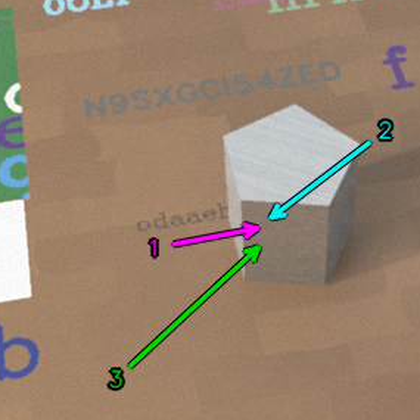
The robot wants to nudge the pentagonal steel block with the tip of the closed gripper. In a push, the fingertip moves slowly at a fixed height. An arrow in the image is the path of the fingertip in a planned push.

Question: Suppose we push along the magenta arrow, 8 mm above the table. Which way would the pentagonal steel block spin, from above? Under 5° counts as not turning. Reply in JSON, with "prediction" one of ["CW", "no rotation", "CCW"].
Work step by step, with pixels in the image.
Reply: The push goes from (174, 244) to (257, 228).
In the image, it goes mostly right.
The center of mass is at (289, 200). Projected to the push's height, it's at (289, 222).
The push's line passes through the center of mass.
Pushing right, through the center of mass, slides it with almost no turn.
Answer: {"prediction": "no rotation"}
